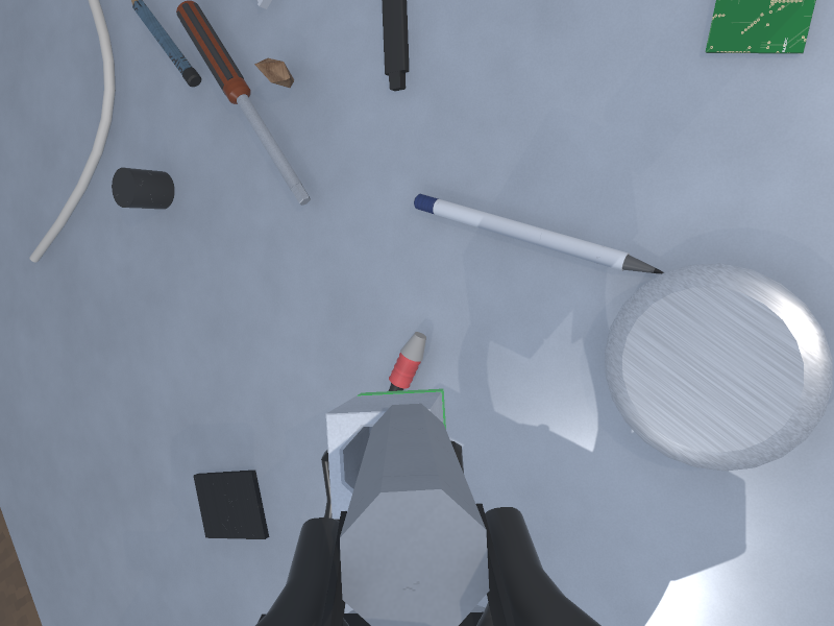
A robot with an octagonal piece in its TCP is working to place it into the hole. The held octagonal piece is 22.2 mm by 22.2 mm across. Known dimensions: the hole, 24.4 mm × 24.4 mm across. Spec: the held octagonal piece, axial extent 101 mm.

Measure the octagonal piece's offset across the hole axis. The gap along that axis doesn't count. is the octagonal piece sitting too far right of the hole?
yes

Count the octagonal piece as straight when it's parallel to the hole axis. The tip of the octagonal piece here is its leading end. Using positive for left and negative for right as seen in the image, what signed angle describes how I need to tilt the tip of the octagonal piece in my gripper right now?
-8°

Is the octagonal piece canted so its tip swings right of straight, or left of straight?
Left

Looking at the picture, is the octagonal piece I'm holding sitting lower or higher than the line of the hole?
higher

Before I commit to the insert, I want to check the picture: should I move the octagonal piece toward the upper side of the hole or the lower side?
Move it toward the lower side in the picture.
